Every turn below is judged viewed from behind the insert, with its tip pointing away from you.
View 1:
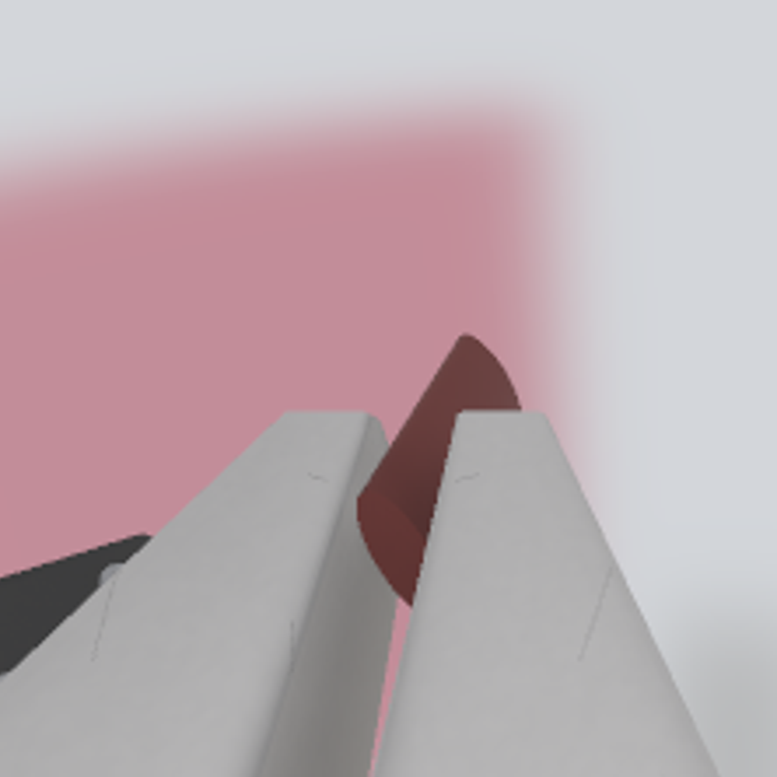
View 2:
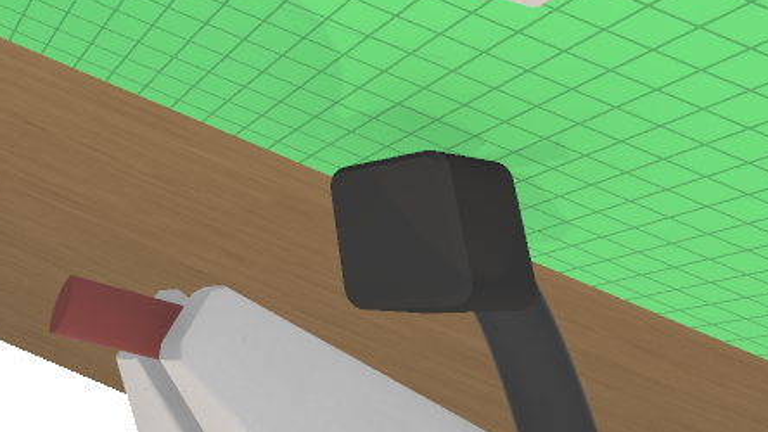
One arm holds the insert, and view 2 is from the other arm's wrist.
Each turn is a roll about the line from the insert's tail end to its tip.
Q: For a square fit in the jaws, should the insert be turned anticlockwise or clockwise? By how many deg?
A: Clockwise, 28°
